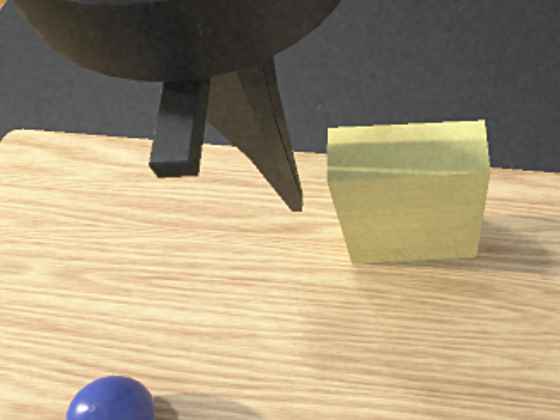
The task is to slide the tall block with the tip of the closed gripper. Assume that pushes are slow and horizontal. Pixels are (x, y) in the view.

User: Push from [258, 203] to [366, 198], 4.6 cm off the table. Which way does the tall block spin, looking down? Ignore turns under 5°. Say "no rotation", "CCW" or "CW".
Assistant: no rotation
